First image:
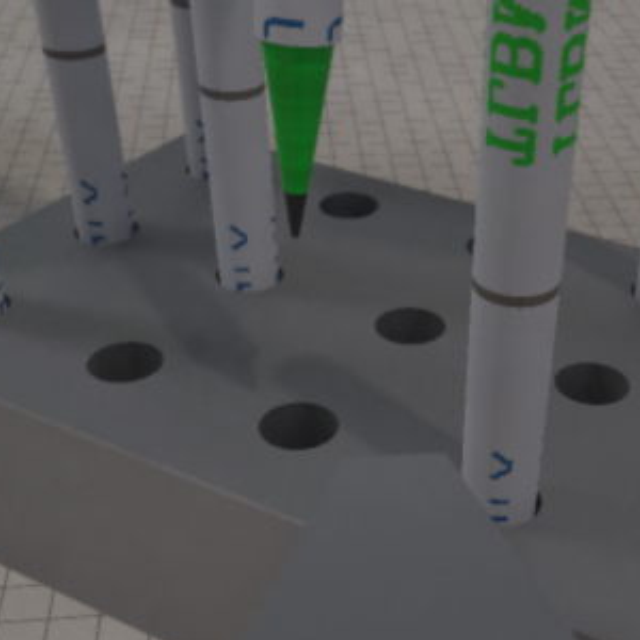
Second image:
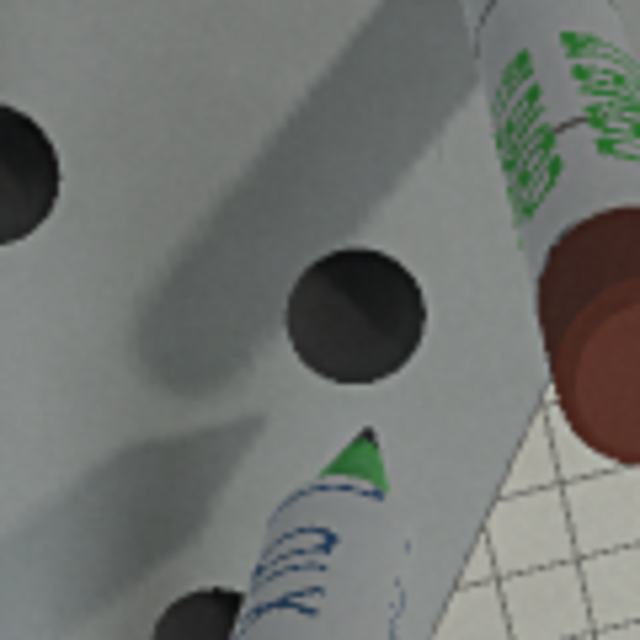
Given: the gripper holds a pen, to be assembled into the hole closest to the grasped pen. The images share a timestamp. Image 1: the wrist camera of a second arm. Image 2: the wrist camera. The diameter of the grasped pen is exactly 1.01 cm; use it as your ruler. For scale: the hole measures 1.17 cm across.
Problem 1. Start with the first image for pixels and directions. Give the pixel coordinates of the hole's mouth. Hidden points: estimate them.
[298, 425]

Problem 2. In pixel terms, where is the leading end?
[295, 236]

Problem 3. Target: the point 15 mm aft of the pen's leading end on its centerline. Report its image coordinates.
[296, 116]

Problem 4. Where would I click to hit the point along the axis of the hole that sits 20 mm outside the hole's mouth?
[290, 303]

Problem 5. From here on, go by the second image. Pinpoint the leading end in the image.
[368, 434]

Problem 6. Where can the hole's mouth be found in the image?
[355, 317]

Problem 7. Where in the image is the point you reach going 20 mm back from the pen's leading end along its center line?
[344, 527]

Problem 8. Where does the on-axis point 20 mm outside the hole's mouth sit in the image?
[363, 402]

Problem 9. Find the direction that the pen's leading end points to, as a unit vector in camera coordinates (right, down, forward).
[0.11, -0.51, 0.85]

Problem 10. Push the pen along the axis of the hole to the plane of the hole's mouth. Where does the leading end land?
[356, 303]

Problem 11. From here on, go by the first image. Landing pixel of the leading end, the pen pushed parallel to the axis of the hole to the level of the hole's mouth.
[306, 426]

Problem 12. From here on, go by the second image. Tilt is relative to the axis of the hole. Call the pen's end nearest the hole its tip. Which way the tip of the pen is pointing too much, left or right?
It points too much to the right.

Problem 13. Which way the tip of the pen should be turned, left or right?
It should be turned to the left.

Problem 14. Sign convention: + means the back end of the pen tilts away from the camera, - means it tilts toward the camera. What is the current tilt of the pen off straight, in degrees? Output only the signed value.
-3

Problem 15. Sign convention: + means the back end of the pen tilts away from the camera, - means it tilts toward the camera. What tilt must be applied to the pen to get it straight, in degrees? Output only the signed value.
+3

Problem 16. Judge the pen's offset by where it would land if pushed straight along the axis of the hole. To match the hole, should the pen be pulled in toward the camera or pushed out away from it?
Pushed out

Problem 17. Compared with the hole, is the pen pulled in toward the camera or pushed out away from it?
Pulled in

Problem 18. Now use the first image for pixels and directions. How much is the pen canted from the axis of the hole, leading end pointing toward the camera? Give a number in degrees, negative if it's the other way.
+6

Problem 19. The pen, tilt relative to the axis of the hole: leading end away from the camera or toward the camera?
toward

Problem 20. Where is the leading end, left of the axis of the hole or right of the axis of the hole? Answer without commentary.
right

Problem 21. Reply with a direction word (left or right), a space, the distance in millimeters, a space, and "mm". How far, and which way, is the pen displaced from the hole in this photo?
right 1 mm
